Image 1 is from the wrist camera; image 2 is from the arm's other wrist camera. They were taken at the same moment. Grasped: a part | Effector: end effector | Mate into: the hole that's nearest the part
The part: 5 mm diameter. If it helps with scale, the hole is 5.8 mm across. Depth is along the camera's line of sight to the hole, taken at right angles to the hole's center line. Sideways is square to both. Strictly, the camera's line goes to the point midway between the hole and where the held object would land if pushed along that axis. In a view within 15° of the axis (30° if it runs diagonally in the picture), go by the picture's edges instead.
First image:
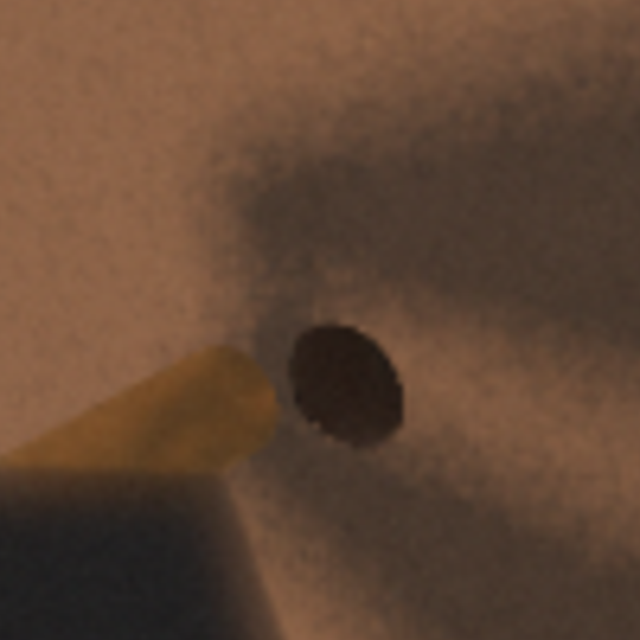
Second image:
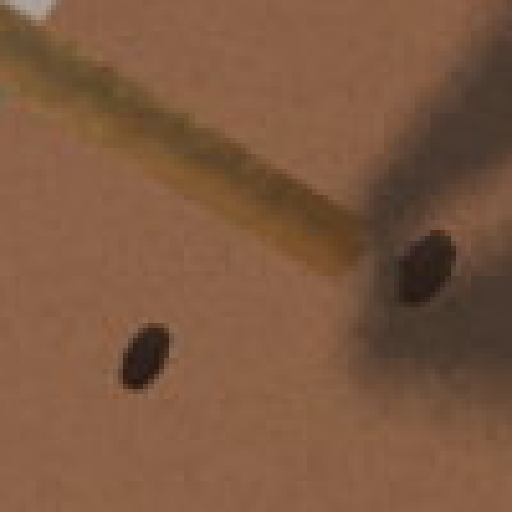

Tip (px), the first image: [230, 399]
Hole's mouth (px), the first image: [345, 386]
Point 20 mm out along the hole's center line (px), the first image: [105, 563]
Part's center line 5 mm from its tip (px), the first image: [166, 435]
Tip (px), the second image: [343, 248]
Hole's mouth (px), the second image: [423, 268]
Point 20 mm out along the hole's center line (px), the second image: [223, 145]
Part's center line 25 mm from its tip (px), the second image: [67, 84]
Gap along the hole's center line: 5.4 mm
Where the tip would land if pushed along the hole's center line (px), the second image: [394, 278]
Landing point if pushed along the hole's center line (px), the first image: [291, 356]
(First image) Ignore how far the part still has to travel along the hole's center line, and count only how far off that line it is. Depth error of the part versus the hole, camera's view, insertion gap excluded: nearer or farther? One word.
farther
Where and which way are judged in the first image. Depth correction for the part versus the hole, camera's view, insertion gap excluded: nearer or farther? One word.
nearer
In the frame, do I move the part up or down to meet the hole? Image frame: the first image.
down
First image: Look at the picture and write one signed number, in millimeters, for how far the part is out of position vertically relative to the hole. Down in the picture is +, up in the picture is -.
-2.5 mm
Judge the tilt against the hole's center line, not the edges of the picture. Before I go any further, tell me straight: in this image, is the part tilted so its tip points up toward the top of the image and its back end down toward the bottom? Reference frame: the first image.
No
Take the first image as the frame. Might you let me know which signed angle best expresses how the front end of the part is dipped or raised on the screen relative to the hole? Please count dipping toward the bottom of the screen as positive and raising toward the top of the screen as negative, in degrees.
+4°
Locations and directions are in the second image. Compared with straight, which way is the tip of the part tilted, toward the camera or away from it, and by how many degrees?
Toward the camera, 4°
